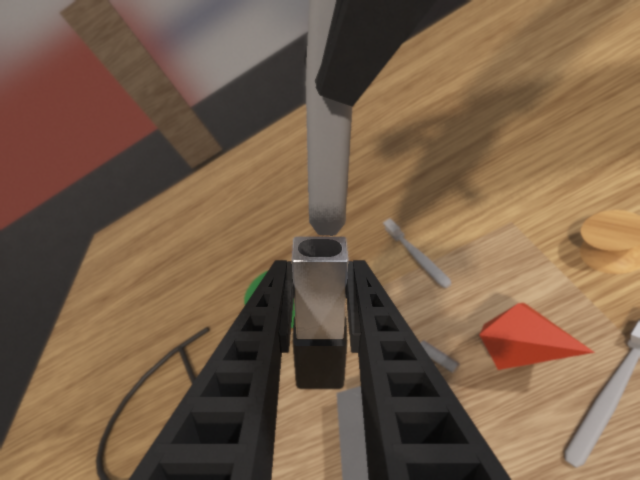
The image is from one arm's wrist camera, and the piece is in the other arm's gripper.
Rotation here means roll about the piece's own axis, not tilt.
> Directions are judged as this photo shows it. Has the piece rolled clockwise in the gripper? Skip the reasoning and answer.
Yes

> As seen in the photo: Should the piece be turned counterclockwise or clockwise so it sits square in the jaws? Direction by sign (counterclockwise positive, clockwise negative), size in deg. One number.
13
